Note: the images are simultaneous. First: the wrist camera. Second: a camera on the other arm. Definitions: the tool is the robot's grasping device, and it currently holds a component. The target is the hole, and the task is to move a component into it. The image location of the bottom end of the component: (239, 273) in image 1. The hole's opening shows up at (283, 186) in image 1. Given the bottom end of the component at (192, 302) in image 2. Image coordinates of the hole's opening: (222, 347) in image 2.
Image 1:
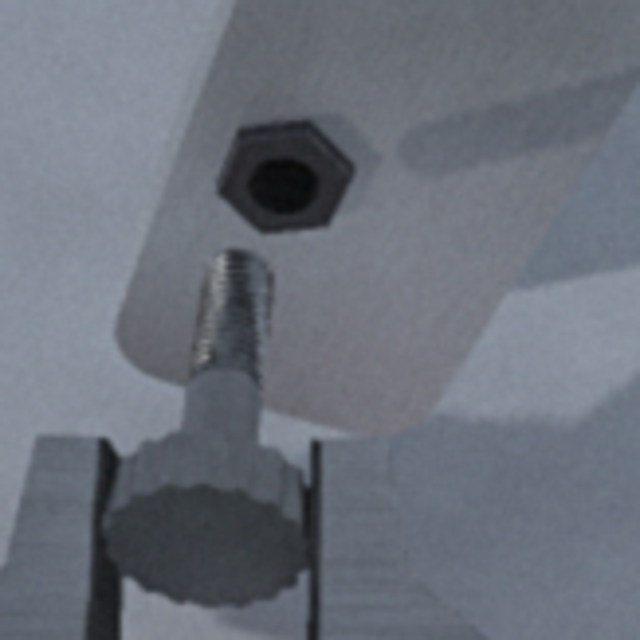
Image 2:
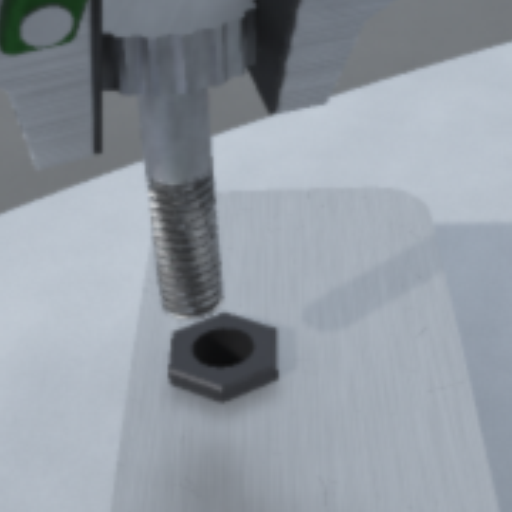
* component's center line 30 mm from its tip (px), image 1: (214, 477)
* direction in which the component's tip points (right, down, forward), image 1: [0.00, -0.67, 0.75]
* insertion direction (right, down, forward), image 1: [0.00, -0.67, 0.75]
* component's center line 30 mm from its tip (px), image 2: (171, 79)
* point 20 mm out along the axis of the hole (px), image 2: (211, 220)
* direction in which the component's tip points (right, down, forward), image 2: [-0.04, 0.76, 0.65]
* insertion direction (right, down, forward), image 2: [-0.04, 0.76, 0.65]
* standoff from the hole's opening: 11.4 mm
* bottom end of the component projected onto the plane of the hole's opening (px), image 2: (200, 372)
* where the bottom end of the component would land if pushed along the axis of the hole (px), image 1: (247, 211)
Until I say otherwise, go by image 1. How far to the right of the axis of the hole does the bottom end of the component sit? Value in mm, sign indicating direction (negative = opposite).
-3.9
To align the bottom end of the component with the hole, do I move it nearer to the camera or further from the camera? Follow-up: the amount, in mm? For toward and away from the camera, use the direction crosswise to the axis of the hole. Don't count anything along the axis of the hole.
nearer, 4.3 mm
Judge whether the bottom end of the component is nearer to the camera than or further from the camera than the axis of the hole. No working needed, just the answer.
further
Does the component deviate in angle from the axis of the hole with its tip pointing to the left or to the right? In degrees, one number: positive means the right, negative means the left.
0
